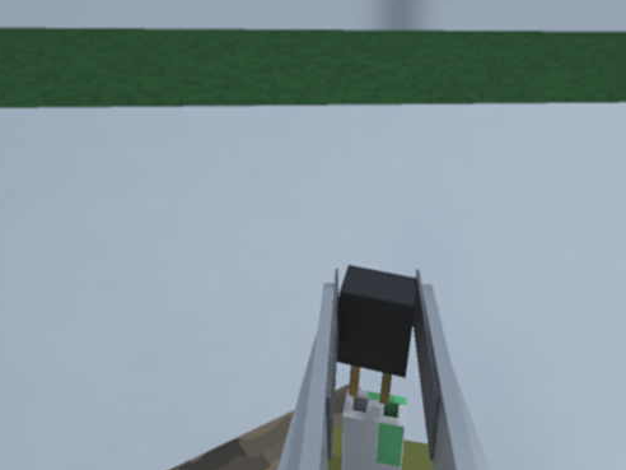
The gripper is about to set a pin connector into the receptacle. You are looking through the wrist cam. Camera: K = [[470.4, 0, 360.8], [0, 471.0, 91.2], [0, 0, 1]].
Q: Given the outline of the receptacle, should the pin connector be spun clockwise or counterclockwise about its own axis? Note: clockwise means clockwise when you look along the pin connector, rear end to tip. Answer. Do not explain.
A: counterclockwise

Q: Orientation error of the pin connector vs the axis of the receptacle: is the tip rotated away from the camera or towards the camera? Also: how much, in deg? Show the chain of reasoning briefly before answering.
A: If it were straight, the pin connector would be seen about 36° from end-on
It's seen about 37° from end-on
Its rear end leans 37 - 36 = 1° away from the camera, so its tip points towards the camera
So: 1 degree towards

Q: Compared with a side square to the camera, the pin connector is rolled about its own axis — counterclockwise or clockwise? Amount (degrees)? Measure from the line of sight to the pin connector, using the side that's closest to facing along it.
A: 5 degrees clockwise

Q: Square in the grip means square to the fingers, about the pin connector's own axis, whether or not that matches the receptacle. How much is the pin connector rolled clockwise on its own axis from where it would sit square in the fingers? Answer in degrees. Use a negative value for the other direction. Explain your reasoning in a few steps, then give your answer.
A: Across its tip, its midline runs from (349, 391) to (389, 400)
Square in the fingers, that would run from (348, 395) to (389, 396)
So it's rolled about 12° clockwise
So: +12

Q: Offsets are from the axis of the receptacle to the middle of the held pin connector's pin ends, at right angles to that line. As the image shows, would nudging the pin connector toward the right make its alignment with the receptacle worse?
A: No

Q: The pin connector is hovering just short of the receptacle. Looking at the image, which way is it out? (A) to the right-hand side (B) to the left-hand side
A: B

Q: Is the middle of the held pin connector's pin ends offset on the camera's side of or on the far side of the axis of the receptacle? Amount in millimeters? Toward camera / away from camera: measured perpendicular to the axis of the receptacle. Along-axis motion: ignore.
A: 0.2 mm to the far side
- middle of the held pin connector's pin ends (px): (369, 395)
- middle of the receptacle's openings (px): (375, 405)
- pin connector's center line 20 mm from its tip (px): (375, 336)
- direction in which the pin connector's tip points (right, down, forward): [-0.07, 0.94, 0.35]

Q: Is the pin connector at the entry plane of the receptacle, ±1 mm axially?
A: no
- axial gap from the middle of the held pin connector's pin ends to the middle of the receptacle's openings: 3.1 mm
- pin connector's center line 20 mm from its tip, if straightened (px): (371, 337)
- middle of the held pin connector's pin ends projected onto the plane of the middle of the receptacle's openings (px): (368, 404)
